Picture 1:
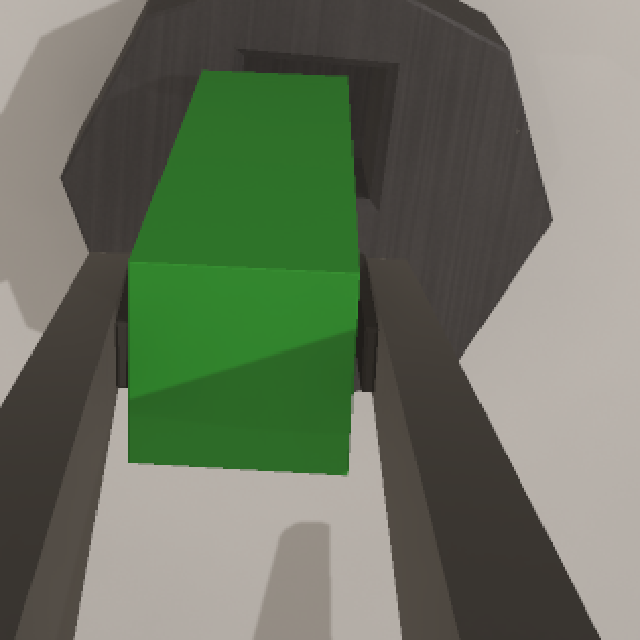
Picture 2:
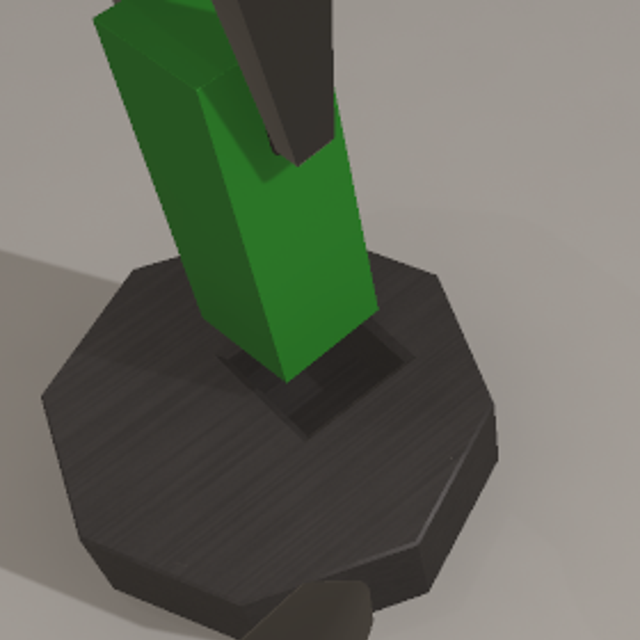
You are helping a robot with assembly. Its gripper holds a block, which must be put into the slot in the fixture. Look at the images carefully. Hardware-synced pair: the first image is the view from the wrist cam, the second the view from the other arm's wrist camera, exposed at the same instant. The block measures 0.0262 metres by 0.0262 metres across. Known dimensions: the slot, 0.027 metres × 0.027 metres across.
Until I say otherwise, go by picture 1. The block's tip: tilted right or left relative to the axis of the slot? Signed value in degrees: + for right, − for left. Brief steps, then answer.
Tip at (273, 142)
50 mm back along its center line: (254, 271)
If it were straight, that would be at (276, 286)
The difference has a component of 20.4 px left
At about 7.26 px/mm, that's 20.4 / 7.26 = 2.8 mm
Its back end leans asin(2.8 / 50) = 3° that way, so its tip points right
=> 3
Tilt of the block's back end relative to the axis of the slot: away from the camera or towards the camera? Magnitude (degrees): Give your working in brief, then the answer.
Tip at (273, 142)
50 mm back along its center line: (254, 271)
If it were straight, that would be at (276, 286)
The difference has a component of 16.1 px towards the camera
At about 6.47 px/mm, that's 16.1 / 6.47 = 2.5 mm
Its back end leans asin(2.5 / 50) = 3° that way, so its tip points away from the camera
=> towards, 3°
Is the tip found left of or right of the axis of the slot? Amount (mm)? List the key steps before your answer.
Tip at (273, 142), slot at (308, 132)
Gap along the axis ≈ 7.6 mm
Pushed straight in, it lands at (272, 126)
Its miss has a component of 35.3 px left
Scale that way ≈ 5.29 px/mm
Offset = 35.3 / 5.29 = 6.7 mm
=> left, 6.7 mm
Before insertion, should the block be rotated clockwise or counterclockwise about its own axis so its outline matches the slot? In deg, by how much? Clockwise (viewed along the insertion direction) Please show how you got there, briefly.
Across its tip, its midline runs from (201, 138) to (345, 145)
Matched to the slot, that would run from (201, 133) to (344, 150)
So it's rolled about 4° counterclockwise
=> clockwise, 4°
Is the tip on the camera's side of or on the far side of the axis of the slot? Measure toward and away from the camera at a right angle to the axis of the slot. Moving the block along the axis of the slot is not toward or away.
camera's side
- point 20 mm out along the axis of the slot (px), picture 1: (313, 178)
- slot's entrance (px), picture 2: (315, 356)
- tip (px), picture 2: (291, 314)
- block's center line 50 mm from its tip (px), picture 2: (239, 131)
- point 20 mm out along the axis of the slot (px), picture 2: (299, 299)
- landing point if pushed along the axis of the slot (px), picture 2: (297, 335)
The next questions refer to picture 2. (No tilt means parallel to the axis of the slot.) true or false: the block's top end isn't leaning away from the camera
false
